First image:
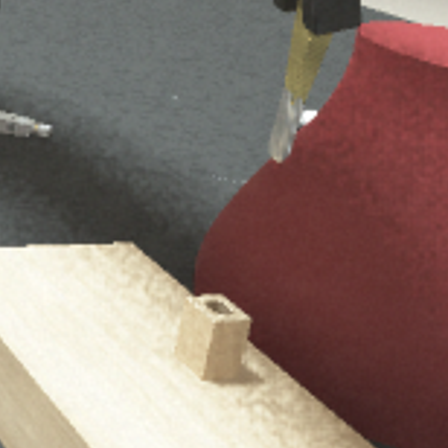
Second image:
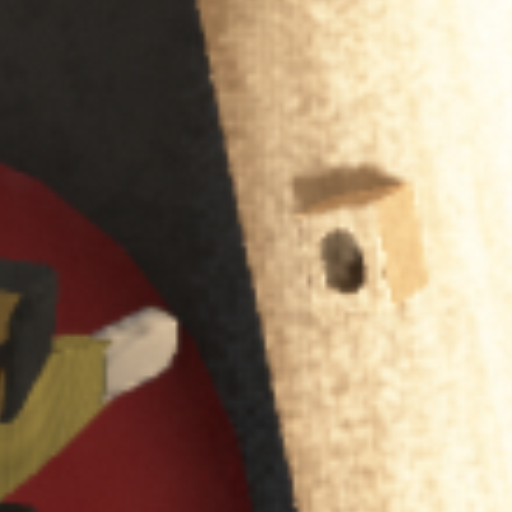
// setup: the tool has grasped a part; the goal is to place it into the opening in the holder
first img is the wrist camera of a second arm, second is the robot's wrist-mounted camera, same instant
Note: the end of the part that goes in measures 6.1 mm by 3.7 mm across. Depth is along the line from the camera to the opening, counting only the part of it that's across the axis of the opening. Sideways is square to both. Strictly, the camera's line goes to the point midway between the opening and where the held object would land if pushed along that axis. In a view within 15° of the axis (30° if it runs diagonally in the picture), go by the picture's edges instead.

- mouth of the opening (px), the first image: (218, 307)
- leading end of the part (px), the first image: (276, 158)
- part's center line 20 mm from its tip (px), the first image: (304, 60)
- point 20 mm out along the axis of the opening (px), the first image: (238, 217)
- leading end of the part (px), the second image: (165, 335)
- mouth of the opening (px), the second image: (342, 262)
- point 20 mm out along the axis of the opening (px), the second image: (273, 303)
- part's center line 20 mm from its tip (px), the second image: (48, 393)
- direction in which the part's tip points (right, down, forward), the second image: [0.47, -0.25, 0.84]
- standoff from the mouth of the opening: 33 mm
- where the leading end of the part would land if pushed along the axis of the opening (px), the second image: (292, 265)
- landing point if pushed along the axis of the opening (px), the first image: (242, 306)
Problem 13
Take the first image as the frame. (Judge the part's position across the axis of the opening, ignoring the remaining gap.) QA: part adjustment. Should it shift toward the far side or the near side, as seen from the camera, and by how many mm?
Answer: Near side, 3 mm
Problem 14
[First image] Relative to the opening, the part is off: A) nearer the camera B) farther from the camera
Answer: B
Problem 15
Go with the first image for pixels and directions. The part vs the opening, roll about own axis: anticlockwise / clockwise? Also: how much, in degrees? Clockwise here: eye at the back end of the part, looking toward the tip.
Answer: clockwise, 18°
